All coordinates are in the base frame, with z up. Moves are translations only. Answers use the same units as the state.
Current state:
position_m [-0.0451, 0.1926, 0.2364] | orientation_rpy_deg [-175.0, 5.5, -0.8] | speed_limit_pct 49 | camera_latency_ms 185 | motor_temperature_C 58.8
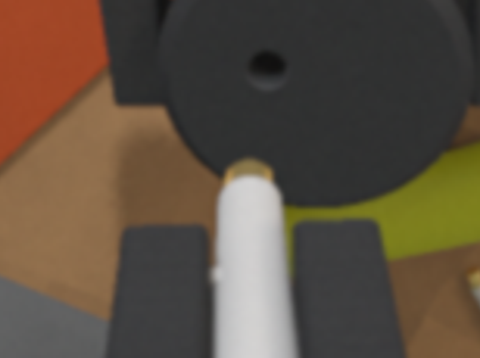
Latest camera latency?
185 ms

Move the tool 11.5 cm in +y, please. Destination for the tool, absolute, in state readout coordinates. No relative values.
[-0.0451, 0.3076, 0.2364]
